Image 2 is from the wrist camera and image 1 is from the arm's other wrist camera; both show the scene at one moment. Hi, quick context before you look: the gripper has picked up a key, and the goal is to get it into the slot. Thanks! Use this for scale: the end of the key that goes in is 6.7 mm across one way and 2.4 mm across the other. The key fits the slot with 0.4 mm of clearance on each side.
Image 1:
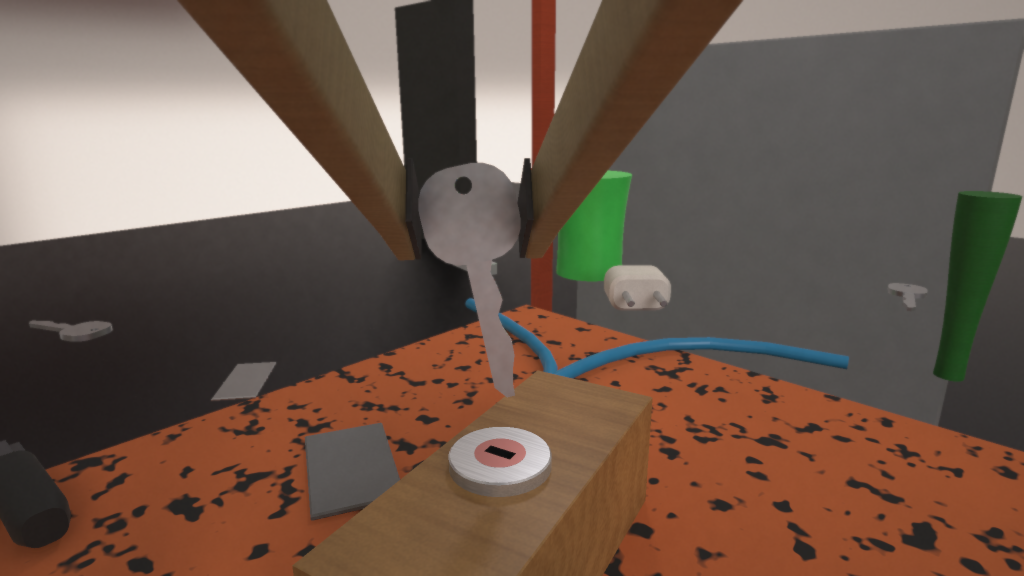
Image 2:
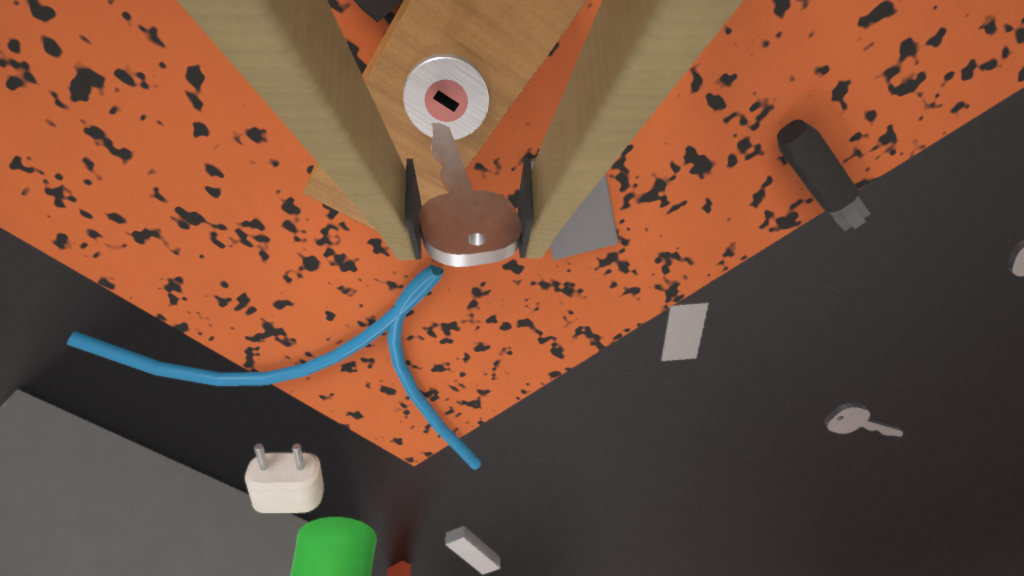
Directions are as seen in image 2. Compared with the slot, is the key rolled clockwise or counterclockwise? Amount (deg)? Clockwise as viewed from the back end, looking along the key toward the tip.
Counterclockwise, 34°

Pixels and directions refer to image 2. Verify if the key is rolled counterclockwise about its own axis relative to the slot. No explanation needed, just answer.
Yes

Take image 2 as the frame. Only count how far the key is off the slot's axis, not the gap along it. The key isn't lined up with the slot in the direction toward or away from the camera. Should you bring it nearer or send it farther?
Nearer

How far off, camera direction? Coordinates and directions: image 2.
2.1 mm too far from the camera.

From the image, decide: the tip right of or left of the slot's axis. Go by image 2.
Left

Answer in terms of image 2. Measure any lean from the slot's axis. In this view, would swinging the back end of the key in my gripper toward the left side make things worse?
No

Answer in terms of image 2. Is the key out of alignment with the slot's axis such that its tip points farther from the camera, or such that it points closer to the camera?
Closer

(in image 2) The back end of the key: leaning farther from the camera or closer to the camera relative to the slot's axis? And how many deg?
Farther, 6°

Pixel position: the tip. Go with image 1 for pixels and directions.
(510, 394)

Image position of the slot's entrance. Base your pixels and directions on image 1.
(500, 452)

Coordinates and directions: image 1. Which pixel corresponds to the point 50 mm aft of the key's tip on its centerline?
(464, 189)

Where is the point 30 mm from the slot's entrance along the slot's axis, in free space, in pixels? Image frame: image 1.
(498, 338)

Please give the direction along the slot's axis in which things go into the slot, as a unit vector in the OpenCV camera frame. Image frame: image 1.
[0.01, 0.96, 0.29]

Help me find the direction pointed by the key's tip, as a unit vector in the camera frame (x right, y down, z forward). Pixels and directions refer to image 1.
[0.21, 0.96, 0.17]

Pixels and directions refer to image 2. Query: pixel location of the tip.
(435, 126)

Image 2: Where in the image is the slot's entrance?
(446, 101)

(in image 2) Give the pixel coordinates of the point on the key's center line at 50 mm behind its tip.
(475, 242)

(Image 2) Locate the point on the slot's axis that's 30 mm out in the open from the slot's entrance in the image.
(444, 144)

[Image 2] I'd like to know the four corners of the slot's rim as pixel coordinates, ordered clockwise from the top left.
(438, 89), (459, 103), (454, 112), (432, 98)

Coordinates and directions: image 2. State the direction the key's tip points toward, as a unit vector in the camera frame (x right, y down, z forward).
[-0.26, -0.69, 0.67]

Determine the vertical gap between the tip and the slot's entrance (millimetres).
14.6 mm

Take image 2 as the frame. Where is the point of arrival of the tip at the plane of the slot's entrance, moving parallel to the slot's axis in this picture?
(436, 107)

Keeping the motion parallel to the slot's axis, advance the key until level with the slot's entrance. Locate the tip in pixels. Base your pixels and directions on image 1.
(511, 447)
